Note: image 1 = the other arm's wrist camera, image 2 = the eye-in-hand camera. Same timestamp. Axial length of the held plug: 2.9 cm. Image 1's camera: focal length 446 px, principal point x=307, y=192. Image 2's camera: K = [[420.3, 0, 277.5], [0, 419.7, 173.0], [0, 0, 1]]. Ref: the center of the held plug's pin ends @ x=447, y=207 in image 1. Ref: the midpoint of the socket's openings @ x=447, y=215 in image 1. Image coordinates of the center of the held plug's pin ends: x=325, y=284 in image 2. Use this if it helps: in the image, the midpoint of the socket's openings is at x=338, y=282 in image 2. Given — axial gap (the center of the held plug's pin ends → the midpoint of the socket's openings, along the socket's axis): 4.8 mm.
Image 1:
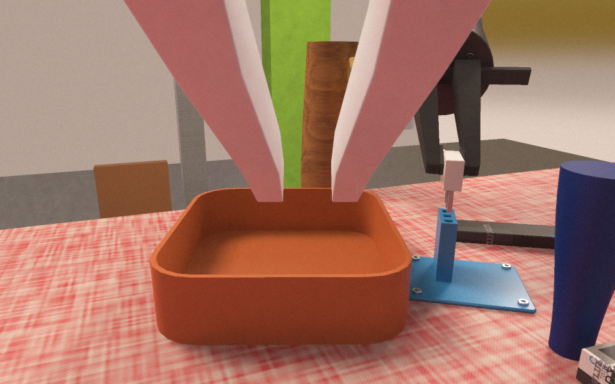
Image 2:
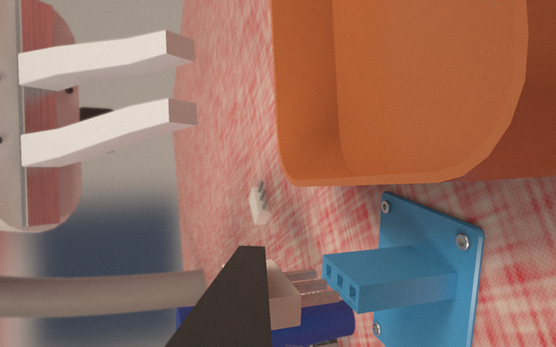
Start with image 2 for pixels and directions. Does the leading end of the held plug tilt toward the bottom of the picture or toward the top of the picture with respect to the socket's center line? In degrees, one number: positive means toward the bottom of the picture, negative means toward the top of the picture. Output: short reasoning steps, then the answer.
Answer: Leading end at x=325, y=284
10 mm back along its center line: x=294, y=288
If it were straight, that would be at x=294, y=288
The difference has a component of 0.0 px toward the top of the picture
At about 3.5 px/mm, that's 0.0 / 3.5 = 0.0 mm
Its tail end leans asin(0.0 / 10) = 0° that way
So: 0
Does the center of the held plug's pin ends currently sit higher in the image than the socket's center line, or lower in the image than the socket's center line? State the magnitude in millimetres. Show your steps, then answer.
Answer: Leading end at x=325, y=284, socket at x=338, y=282
Gap along the axis ≈ 4.8 mm
Pushed straight in, it lands at x=339, y=282
Its miss has a component of 0.3 px toward the bottom of the picture
Scale that way ≈ 3.37 px/mm
Offset = 0.3 / 3.37 = 0.1 mm
So: 0.1 mm lower
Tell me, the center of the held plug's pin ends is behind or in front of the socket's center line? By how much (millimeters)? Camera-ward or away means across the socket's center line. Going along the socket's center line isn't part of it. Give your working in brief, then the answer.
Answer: Image 2: leading end at x=325, y=284, socket at x=338, y=282
Image 1: leading end at x=447, y=207, socket at x=447, y=215
Let g be the gap along the axis, d the offset away from image 2's camera, and s the offset downward in image 2
s ≈ 0.1 mm
In image 2 it looks 4.1 mm out along the axis: 0.9 g + 0.43 d = 4.1
In image 1 it looks 4.7 mm out along the axis: 0.95 g - 0.27 d + 0.18 s = 4.7
Solving: g = 4.8 mm, d = -0.5 mm
So: 0.5 mm in front
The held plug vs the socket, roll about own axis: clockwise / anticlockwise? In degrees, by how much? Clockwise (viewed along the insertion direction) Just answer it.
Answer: 0°
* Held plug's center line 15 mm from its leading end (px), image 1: x=450, y=180
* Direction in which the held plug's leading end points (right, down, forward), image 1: [0.00, 0.96, 0.29]
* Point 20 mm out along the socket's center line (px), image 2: x=277, y=290
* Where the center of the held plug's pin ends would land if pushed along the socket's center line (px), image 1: x=447, y=215
